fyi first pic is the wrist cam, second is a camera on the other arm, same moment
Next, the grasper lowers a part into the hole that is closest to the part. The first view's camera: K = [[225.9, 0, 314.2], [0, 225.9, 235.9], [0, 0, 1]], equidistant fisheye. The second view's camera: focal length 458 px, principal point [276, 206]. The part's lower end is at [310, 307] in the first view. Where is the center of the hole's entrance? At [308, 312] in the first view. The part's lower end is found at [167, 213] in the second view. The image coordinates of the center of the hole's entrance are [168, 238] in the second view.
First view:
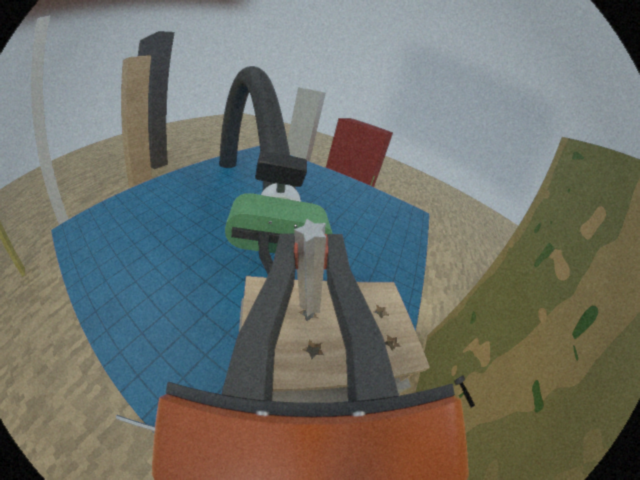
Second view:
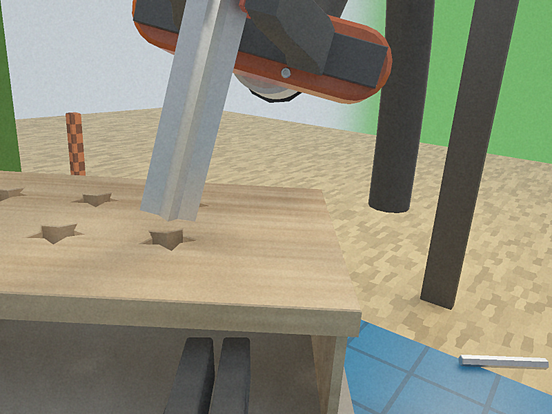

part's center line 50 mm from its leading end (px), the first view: [311, 274]
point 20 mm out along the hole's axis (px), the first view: [313, 299]
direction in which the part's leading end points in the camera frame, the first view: [-0.02, 0.70, 0.72]
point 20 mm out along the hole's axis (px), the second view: [167, 180]
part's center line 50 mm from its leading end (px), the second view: [204, 58]
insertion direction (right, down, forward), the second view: [-0.06, 0.94, 0.32]
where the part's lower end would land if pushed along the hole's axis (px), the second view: [168, 238]
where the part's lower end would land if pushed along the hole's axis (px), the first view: [308, 312]

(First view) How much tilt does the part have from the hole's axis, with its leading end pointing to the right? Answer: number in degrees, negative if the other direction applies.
8

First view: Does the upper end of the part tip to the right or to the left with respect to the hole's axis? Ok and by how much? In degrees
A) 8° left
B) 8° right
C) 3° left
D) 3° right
A

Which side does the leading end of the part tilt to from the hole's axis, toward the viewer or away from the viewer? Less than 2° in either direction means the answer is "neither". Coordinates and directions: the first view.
away

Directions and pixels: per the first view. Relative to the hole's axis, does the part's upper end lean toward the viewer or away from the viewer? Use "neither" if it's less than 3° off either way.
toward

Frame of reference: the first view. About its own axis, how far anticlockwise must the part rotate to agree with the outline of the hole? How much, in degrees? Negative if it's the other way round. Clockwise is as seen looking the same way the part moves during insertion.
6

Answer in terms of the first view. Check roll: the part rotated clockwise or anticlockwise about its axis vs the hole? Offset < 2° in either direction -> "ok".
clockwise

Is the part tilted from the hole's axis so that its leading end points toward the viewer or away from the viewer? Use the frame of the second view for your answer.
toward

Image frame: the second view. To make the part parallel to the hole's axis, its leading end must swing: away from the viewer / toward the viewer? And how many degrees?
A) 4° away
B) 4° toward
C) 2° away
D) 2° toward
A
